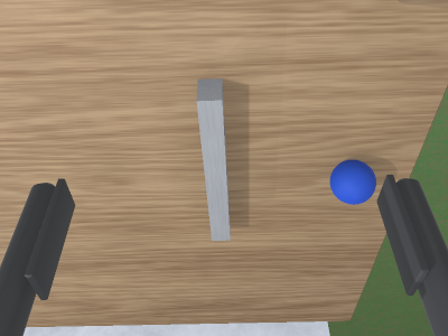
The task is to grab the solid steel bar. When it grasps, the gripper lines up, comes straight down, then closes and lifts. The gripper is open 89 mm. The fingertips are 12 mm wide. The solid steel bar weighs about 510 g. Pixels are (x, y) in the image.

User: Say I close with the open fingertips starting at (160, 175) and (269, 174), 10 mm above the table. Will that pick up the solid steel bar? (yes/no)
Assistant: yes
